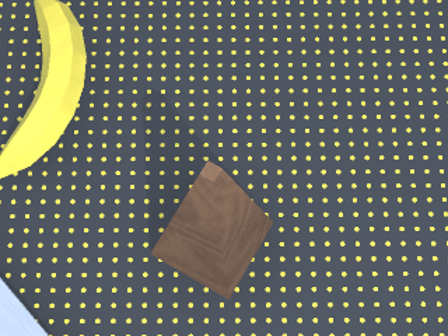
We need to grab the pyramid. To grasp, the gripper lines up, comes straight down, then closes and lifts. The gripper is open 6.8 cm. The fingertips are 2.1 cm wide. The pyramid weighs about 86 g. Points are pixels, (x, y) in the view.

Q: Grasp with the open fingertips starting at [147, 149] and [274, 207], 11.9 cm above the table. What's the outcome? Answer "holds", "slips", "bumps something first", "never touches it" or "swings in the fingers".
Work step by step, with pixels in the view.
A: Way in: clear.
The fingers overlap it by 0.9 cm from their tips.
Width at the pads: 1.1 cm
Once gripped, the pads press on it about 10° from head-on.
Weight: about 86 g
Center of mass: [211, 221], 0.0 cm horizontally from the middle of where it's gripped
The pads can hold that.
Answer: holds
